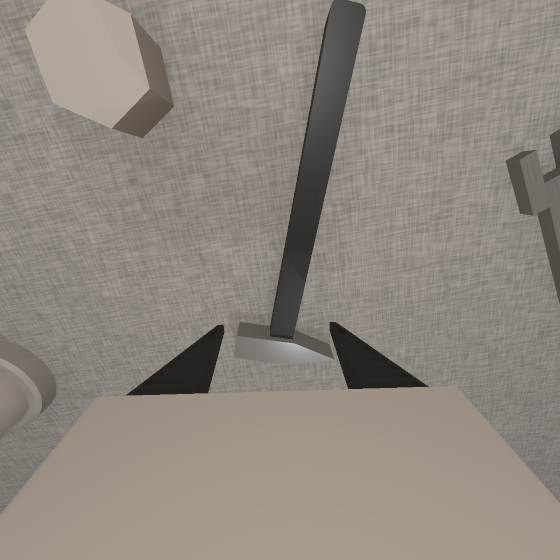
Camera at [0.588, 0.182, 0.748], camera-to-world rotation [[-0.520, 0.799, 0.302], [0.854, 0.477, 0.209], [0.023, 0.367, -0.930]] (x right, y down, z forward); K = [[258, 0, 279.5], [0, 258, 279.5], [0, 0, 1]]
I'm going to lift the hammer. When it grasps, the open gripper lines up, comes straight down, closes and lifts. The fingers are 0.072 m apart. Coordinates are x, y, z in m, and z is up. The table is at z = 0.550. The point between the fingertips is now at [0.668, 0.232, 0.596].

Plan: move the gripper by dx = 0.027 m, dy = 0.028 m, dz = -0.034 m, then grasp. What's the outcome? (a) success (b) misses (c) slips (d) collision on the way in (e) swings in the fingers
d

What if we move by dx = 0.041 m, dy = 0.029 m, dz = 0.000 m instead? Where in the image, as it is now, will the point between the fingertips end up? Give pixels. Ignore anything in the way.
[281, 384]

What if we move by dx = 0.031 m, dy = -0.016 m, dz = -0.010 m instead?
[237, 341]
